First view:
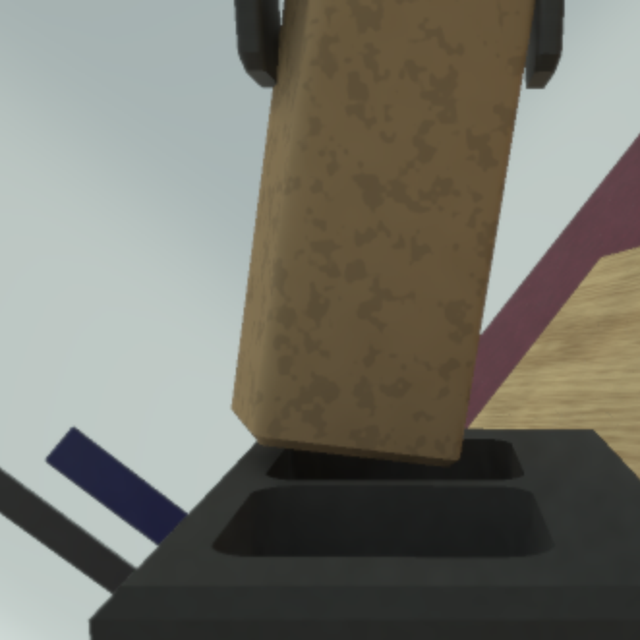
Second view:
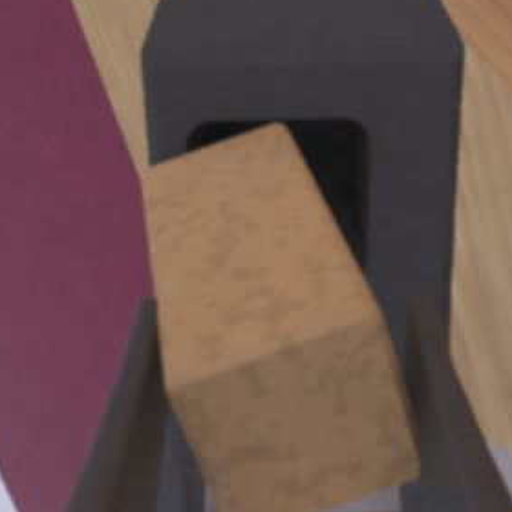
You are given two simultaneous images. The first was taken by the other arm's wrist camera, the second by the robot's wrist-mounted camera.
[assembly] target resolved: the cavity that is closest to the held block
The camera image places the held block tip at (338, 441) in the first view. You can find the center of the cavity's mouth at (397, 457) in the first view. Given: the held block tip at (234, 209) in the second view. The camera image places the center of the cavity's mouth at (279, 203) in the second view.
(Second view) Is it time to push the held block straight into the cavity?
No. Tilt the held block's back end 9° left and 3° away from the camera, pivoting on its tip. Turn it 16° clockwise, as seen from its back end. Shift the held block 5.7 mm right. Then slide it straight in.
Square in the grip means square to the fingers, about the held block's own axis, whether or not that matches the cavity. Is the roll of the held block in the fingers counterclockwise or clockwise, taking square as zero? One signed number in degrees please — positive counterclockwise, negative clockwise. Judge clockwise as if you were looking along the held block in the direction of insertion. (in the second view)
16
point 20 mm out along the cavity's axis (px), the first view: (396, 247)
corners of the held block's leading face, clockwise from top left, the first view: (237, 417), (402, 437), (451, 467), (260, 445)
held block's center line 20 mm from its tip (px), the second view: (256, 281)
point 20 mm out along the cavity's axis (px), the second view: (280, 280)
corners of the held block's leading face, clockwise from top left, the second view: (146, 173), (279, 126), (318, 244), (192, 289)
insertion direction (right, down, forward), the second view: [0.00, -0.44, 0.90]
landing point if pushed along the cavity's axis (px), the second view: (235, 204)
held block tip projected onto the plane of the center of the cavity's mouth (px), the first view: (339, 457)
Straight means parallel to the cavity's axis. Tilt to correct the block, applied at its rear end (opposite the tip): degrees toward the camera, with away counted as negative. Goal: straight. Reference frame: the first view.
2°
